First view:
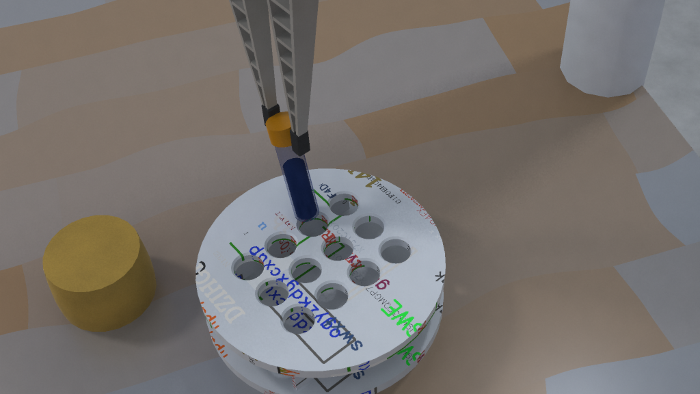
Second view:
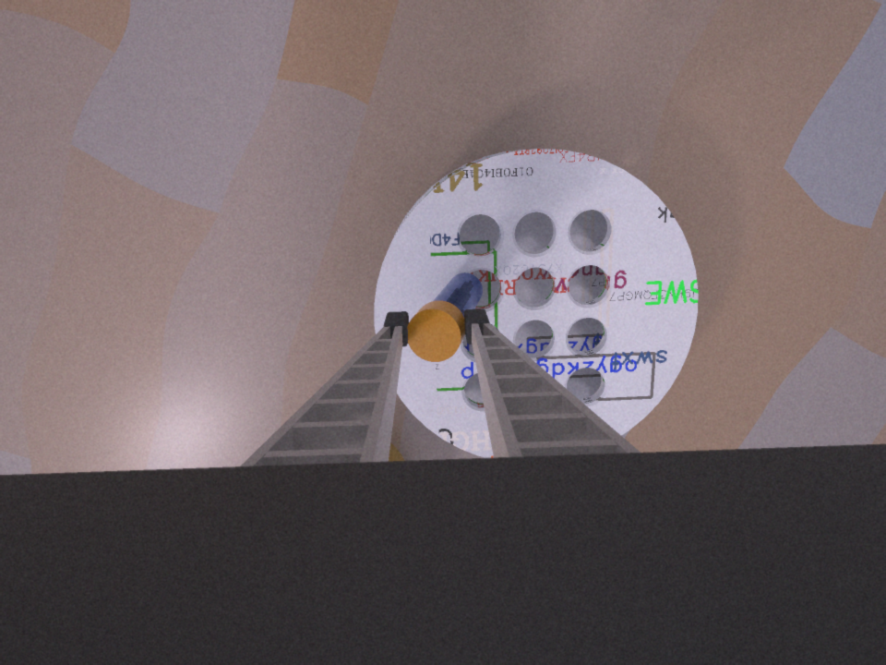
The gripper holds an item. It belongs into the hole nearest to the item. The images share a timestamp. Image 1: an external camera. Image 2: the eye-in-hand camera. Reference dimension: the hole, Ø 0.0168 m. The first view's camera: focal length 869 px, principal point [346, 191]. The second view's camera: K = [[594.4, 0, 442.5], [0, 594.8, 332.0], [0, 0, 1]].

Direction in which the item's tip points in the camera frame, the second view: [0.19, -0.29, 0.94]
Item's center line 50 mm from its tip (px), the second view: [442, 322]
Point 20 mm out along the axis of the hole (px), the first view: [310, 200]
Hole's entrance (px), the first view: [313, 223]
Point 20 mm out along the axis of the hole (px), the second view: [485, 301]
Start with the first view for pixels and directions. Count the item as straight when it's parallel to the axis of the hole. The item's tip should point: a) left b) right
a
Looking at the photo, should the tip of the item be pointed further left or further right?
It should be pointed further left.
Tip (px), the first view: [307, 214]
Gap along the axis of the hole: 1.5 mm
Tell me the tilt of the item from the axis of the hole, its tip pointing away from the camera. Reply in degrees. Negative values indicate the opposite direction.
-10
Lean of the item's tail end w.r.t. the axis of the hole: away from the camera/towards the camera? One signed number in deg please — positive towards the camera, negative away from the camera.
-10
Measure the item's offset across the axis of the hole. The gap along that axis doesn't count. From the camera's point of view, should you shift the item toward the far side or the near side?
The near side
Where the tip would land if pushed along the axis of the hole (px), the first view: [307, 215]
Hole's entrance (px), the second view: [481, 290]
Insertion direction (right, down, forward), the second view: [-0.02, -0.29, 0.96]
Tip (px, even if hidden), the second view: [465, 289]
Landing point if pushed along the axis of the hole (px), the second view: [465, 288]
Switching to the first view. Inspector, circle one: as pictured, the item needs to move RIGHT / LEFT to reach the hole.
Right
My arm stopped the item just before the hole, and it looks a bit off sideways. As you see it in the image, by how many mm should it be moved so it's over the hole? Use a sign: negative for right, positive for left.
-2.6 mm
